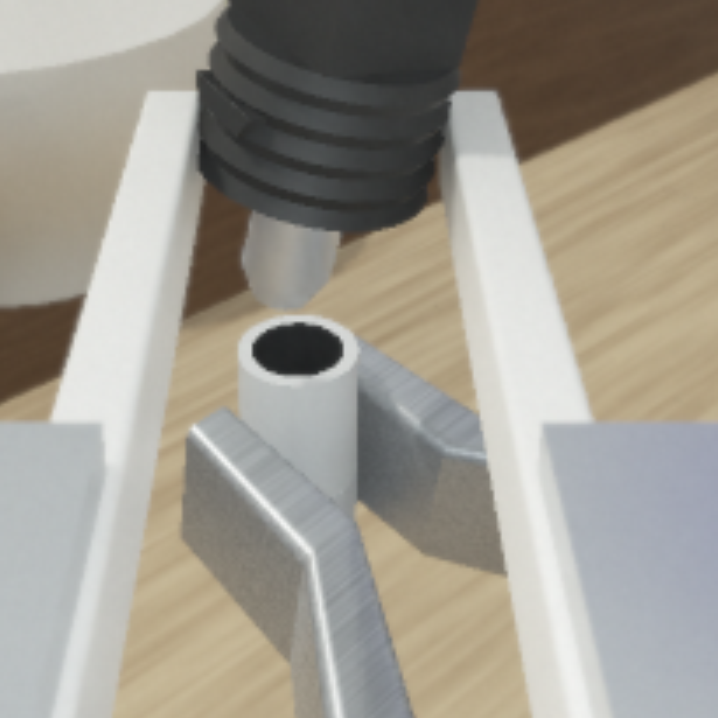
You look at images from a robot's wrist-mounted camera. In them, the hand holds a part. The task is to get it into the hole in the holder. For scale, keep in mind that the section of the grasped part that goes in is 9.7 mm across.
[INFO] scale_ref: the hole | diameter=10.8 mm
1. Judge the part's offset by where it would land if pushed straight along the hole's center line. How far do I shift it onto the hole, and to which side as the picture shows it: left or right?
2.0 mm to the right
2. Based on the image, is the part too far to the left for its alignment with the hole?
Yes
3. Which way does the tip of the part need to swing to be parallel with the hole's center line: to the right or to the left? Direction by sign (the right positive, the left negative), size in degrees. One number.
+12
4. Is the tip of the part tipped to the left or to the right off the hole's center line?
Left
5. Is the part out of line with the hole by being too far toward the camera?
Yes
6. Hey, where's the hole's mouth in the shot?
(297, 349)
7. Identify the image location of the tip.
(279, 294)
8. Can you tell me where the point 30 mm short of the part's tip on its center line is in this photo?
(340, 40)
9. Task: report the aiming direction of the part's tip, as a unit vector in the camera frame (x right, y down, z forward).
[-0.21, 0.90, 0.38]
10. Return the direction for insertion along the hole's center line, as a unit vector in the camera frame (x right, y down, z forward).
[0.00, 0.92, 0.39]
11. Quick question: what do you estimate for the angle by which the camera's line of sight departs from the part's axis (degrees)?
58°
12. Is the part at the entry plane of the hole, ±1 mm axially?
No
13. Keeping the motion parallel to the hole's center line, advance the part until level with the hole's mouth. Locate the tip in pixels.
(281, 389)
